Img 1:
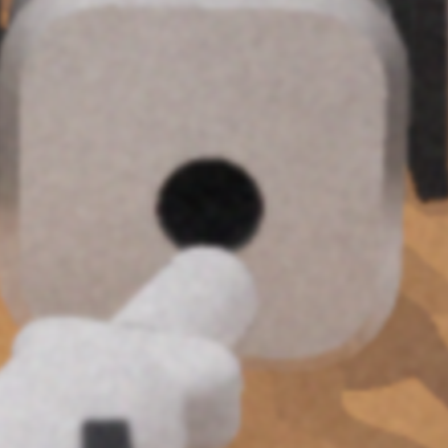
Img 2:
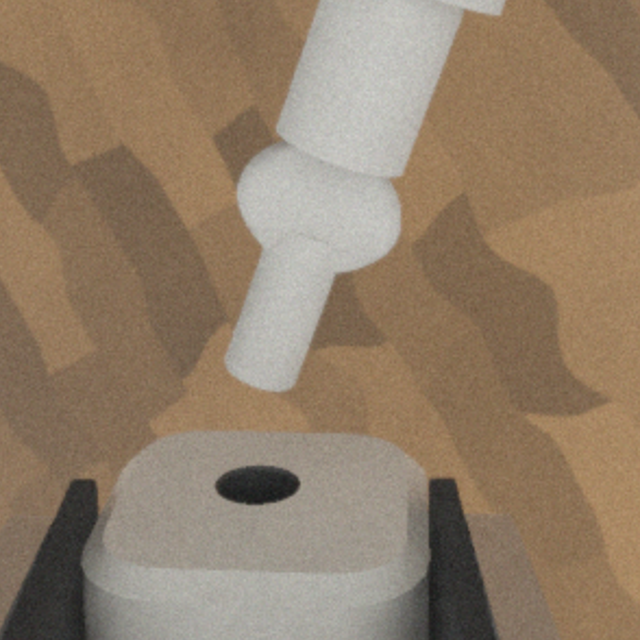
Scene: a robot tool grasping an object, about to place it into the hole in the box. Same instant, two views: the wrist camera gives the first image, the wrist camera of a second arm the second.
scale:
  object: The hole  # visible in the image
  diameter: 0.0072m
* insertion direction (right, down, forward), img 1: [0.08, -0.23, 0.97]
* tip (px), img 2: (259, 373)
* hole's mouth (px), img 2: (257, 484)
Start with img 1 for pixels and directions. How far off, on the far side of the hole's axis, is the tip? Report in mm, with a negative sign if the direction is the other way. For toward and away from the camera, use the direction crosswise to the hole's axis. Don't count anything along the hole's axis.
+2.6
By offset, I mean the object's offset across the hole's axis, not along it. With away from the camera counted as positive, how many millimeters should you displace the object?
-2.6 mm
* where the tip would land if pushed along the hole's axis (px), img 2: (261, 471)
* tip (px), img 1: (211, 293)
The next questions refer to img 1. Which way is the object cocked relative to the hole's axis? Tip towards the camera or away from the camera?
away
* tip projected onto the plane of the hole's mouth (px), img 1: (207, 241)
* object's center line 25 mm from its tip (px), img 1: (77, 435)
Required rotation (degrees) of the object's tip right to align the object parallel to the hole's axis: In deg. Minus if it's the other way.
-20
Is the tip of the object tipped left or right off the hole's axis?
right
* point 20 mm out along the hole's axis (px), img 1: (217, 315)
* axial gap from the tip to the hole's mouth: 10.0 mm
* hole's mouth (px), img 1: (209, 208)
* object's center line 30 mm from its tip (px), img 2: (369, 66)
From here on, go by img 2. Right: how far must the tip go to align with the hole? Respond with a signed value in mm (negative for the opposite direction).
-0.4
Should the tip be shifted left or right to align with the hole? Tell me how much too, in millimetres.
left, 0.4 mm
